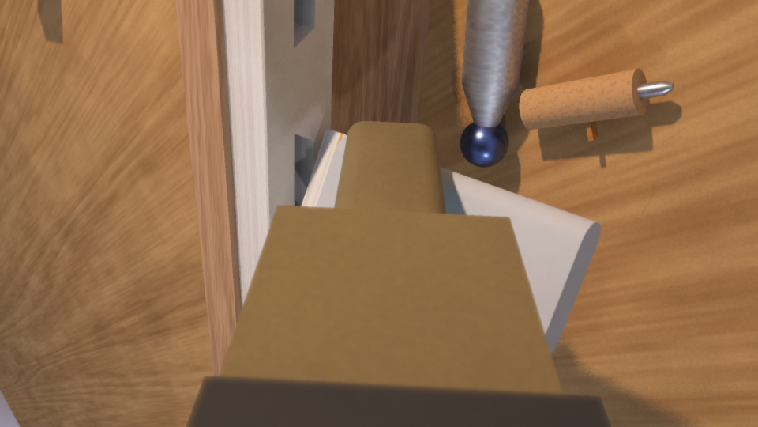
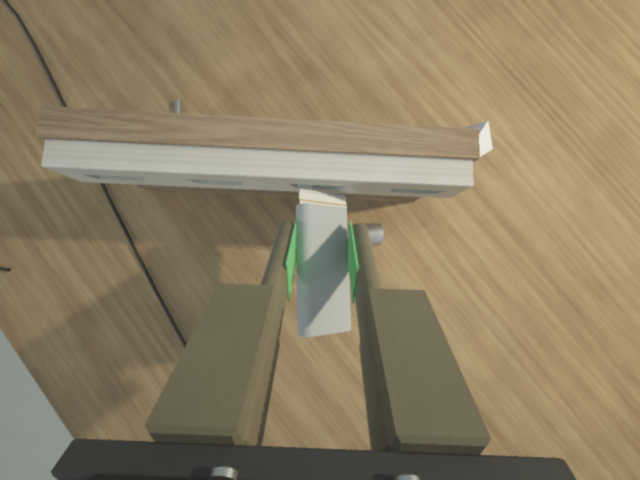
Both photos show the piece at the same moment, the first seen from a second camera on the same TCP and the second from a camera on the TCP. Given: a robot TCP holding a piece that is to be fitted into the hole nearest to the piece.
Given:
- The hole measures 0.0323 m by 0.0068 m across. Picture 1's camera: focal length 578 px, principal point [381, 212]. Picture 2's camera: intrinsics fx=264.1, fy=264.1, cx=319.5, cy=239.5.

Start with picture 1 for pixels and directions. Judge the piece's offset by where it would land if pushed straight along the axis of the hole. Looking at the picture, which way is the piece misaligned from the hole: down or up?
Up
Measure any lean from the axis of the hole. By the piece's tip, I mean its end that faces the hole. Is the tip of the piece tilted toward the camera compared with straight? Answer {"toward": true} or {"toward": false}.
{"toward": false}
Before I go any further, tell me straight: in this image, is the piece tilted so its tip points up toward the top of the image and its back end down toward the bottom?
No
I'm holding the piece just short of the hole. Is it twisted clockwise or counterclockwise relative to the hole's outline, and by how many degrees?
Clockwise, 27.3 degrees.
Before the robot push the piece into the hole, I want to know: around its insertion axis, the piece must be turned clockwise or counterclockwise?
Counterclockwise
